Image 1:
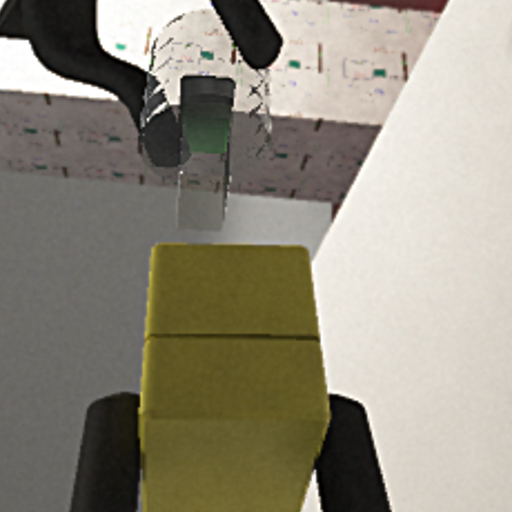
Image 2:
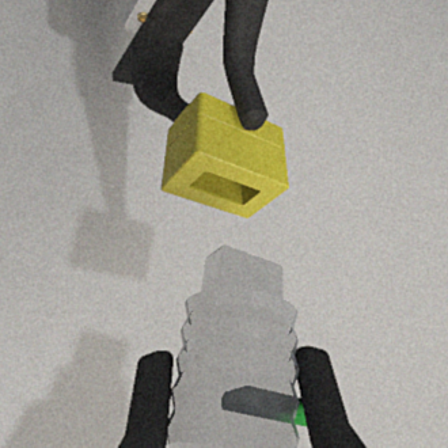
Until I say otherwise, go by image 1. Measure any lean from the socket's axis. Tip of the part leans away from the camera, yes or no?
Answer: Yes

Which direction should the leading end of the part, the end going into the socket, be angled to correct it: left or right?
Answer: right

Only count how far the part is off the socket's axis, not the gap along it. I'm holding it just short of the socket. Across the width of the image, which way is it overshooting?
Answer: To the left.

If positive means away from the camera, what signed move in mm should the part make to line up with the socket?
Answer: -3.8 mm

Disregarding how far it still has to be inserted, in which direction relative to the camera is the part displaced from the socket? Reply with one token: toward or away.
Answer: away
